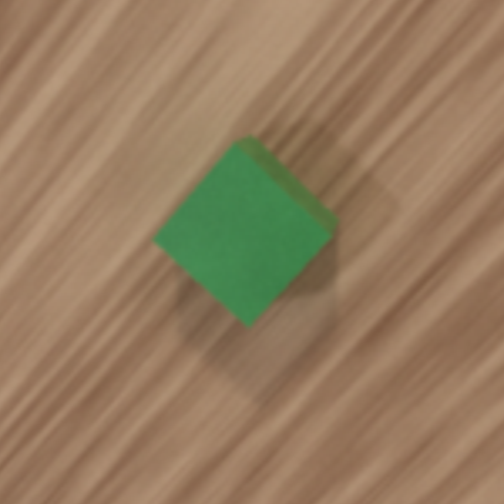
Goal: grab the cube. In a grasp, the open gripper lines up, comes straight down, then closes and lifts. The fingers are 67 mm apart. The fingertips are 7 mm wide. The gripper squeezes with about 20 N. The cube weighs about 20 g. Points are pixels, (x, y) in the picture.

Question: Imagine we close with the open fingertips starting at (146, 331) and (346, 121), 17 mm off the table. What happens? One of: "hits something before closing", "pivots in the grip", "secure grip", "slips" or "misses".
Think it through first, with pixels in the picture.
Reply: Way in: clear.
The fingers overlap it by 11 mm from their tips.
Width at the pads: 27 mm
Once gripped, the pads press on it head-on.
Weight: about 20 g
Center of mass: (249, 229), 1 mm horizontally from the middle of where it's gripped
The pads can hold that.
Answer: secure grip
